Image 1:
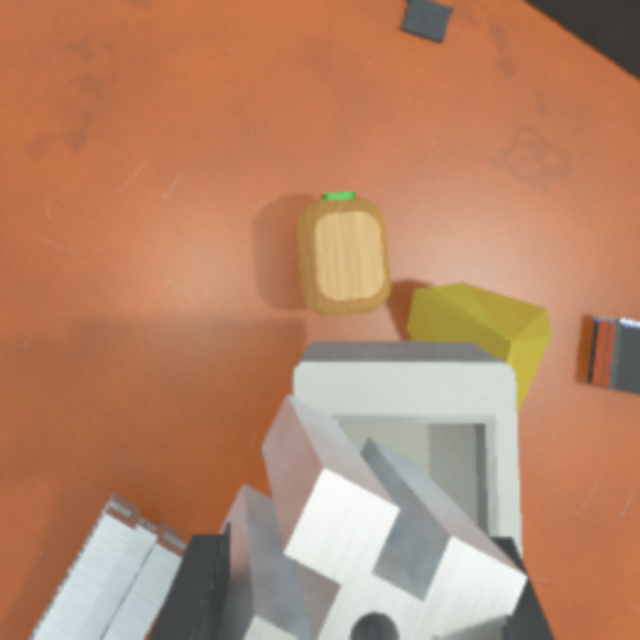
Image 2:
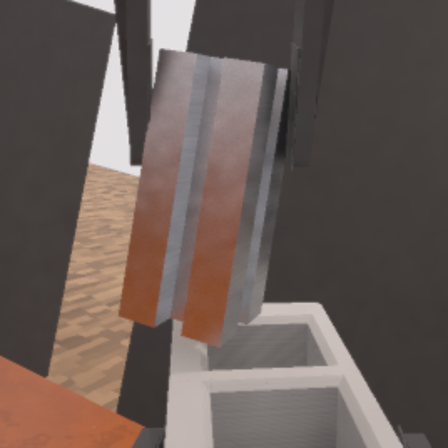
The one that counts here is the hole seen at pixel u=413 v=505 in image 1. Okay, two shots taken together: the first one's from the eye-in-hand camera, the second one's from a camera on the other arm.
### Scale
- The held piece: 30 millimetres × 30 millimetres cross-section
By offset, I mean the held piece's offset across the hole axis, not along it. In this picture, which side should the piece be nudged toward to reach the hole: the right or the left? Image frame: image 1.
It should be nudged toward the right.
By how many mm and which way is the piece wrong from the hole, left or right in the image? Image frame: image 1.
19.7 mm left
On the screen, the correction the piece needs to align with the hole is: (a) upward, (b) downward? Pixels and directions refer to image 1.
(b) downward
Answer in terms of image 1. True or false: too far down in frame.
False
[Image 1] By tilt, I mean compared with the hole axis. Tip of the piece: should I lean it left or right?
Right.
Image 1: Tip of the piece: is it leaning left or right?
Left.
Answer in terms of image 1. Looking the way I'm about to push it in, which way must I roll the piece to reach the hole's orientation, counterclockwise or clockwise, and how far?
Counterclockwise, 27°.
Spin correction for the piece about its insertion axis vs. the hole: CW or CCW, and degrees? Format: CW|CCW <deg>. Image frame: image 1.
CCW 27
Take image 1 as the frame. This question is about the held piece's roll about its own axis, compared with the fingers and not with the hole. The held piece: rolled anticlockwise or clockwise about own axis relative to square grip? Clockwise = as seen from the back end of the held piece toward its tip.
clockwise
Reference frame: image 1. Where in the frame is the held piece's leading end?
(318, 499)
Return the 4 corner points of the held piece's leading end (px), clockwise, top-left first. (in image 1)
(287, 394), (415, 462), (350, 609), (216, 538)
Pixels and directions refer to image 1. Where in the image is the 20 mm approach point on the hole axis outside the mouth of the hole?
(420, 532)
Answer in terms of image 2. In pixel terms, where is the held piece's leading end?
(193, 314)
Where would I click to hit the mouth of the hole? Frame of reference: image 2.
(263, 339)
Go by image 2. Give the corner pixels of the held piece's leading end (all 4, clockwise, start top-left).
(118, 316), (172, 288), (260, 313), (219, 347)
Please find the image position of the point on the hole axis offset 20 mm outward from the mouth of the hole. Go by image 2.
(264, 269)
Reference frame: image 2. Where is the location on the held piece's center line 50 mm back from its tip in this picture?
(220, 140)
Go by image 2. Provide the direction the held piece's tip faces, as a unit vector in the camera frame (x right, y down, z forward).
[-0.16, 0.99, 0.02]
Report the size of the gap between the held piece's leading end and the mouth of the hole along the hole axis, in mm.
6.7 mm
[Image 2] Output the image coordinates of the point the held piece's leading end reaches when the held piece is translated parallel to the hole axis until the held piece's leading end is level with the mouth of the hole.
(192, 338)
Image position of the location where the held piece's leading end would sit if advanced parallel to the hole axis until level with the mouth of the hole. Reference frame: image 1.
(319, 491)
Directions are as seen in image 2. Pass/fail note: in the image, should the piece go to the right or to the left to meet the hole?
To the right
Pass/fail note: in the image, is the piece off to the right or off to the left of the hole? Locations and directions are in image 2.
Off to the left
